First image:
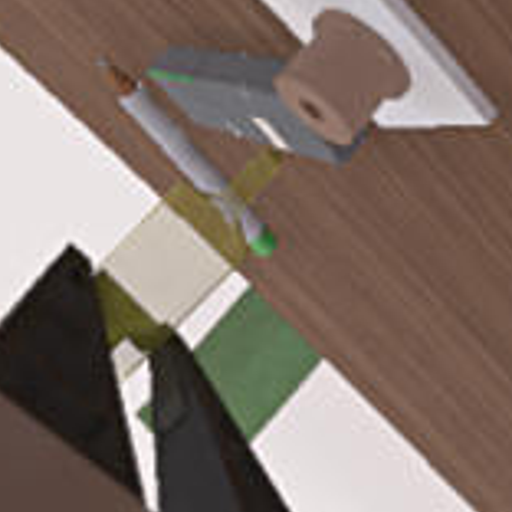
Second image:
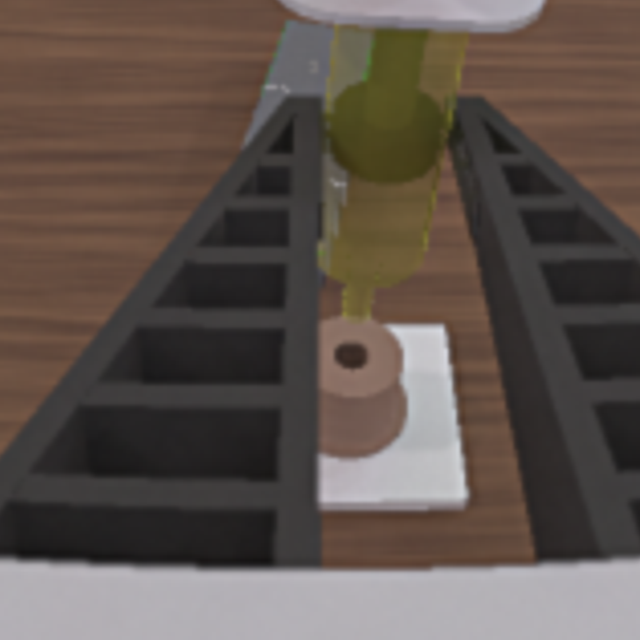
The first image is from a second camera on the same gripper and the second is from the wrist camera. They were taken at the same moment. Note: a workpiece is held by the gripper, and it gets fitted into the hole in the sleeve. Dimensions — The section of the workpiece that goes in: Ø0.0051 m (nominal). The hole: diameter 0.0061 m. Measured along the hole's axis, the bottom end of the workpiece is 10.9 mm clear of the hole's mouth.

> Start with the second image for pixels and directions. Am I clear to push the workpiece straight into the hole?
Not yet. Tilt the workpiece's tail end 2° to the left, pivoting on its tip. Then slide it straight in.
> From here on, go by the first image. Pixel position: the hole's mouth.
(312, 111)
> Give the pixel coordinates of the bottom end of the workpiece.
(275, 155)
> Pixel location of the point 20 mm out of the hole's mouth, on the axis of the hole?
(240, 193)
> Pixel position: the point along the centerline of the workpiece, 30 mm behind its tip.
(155, 278)
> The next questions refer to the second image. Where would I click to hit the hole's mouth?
(351, 355)
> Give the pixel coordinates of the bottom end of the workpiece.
(356, 315)
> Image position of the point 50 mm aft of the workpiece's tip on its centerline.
(396, 61)
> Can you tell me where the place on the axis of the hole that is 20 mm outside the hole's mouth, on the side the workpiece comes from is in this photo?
(359, 275)
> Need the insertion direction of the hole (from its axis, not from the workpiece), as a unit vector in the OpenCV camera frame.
[-0.04, 0.78, 0.62]
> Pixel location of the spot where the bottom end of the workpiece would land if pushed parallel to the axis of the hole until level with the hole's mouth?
(351, 357)
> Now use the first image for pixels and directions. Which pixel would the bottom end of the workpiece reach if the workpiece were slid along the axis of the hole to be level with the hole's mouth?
(313, 111)
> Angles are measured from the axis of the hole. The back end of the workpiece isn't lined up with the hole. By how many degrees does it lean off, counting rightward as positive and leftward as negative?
-3°
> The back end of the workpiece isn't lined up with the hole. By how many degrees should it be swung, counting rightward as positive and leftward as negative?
+3°
